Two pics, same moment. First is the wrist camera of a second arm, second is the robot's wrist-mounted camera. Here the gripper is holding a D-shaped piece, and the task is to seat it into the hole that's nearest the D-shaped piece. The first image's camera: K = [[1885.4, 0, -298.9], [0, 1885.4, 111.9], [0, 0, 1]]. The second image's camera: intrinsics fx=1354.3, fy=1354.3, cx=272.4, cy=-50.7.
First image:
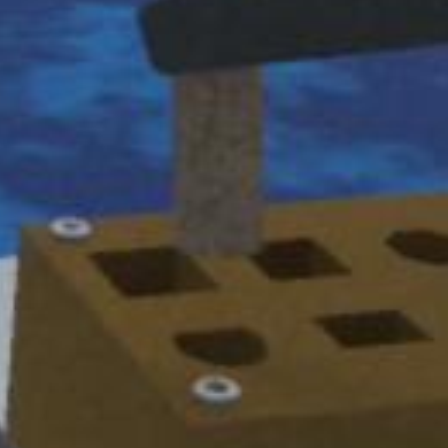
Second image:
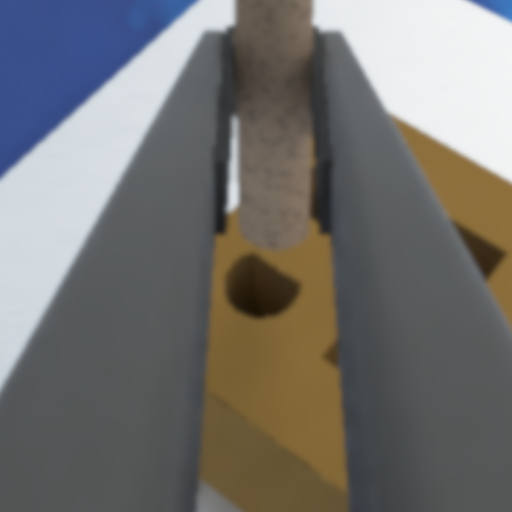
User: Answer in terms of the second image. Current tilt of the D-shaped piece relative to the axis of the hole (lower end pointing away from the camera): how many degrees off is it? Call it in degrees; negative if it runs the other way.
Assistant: -8

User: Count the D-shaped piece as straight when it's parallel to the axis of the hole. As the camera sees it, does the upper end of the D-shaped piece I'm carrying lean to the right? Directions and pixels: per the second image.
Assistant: Yes

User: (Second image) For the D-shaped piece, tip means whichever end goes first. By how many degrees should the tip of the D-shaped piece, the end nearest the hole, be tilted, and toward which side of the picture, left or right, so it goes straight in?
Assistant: 3° to the right

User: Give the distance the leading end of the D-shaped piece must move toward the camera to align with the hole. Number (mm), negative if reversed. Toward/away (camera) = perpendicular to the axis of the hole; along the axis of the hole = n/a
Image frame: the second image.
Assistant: 3

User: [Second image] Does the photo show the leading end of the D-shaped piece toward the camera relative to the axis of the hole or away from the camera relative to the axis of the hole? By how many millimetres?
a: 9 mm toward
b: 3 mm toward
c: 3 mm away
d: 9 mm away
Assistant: c

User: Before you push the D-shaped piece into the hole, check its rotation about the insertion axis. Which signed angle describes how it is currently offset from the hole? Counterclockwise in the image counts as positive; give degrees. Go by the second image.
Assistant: -21°

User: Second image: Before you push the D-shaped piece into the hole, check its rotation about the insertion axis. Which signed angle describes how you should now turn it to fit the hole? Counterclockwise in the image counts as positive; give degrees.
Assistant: +21°

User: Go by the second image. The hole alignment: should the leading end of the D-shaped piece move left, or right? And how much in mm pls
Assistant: Left, 3 mm
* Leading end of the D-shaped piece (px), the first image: (219, 244)
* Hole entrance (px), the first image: (220, 343)
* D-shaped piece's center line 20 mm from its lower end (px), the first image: (216, 90)
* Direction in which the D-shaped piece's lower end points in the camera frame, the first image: [0.08, 0.97, 0.24]
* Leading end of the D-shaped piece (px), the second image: (275, 221)
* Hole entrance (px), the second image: (261, 283)
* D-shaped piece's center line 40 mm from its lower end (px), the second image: (275, 7)
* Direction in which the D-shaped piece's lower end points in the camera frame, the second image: [0.00, 0.81, 0.58]
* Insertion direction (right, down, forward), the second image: [0.04, 0.71, 0.70]
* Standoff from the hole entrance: 12 mm
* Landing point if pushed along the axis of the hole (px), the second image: (278, 266)
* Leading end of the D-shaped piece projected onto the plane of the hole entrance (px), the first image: (209, 328)
